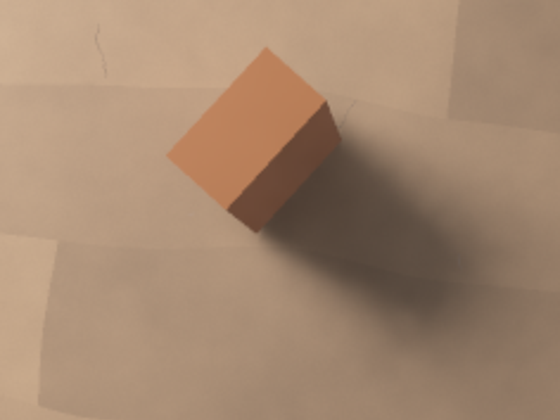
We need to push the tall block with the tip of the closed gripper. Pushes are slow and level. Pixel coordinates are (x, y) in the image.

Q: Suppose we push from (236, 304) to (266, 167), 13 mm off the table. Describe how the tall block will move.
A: It slides along with almost no turn.
